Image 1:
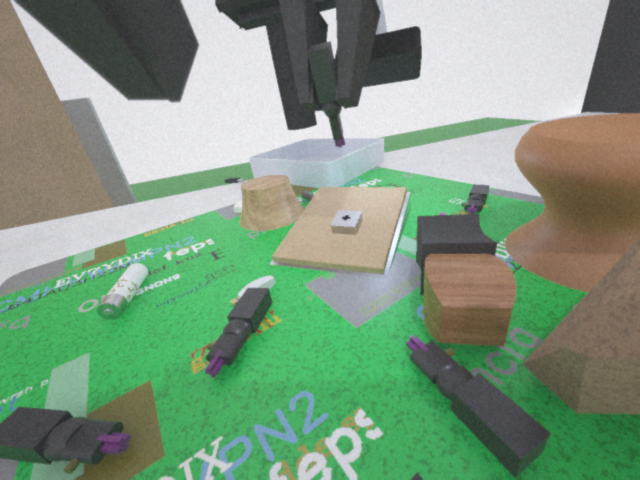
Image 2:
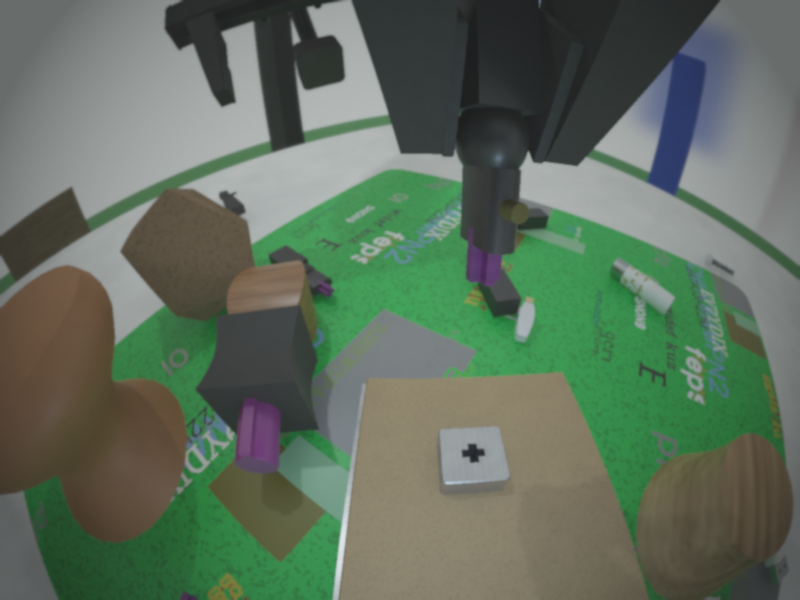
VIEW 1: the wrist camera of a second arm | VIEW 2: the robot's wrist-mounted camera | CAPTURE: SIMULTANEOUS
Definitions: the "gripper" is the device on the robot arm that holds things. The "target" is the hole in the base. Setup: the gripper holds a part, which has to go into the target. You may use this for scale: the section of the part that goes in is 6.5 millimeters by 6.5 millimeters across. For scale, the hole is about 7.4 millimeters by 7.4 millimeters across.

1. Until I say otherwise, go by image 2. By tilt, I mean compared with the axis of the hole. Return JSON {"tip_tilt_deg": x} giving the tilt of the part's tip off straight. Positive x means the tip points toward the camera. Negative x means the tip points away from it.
{"tip_tilt_deg": 5}
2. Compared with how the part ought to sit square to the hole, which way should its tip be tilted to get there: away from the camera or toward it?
Away from the camera
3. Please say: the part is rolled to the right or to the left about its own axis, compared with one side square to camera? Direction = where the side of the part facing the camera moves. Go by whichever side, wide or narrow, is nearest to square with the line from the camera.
Right
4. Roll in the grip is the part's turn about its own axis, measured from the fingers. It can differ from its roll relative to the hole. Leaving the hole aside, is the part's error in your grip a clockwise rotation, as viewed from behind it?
No
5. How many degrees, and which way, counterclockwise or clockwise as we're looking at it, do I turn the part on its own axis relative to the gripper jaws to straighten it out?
13 degrees clockwise
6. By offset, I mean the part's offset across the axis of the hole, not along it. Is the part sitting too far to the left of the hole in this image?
Yes
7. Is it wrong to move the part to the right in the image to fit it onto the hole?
No
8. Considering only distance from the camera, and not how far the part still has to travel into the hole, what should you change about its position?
Move it farther from the camera
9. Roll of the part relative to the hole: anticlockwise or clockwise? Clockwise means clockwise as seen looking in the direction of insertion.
Anticlockwise
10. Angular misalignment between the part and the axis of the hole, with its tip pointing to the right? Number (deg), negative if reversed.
1
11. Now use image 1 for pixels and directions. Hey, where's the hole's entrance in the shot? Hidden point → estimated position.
[346, 217]
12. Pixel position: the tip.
[340, 145]
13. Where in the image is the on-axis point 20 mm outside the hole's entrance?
[342, 196]
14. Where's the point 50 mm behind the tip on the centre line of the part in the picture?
[322, 63]
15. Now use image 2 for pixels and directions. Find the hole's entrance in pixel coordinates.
[473, 452]
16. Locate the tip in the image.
[482, 279]
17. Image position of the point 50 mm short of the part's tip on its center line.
[488, 17]
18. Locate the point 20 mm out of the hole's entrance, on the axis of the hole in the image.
[483, 413]
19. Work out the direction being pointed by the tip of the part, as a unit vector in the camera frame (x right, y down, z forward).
[0.01, 0.90, 0.43]
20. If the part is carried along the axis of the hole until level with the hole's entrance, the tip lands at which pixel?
[455, 454]
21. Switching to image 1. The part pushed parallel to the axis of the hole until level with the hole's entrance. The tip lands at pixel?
[353, 218]
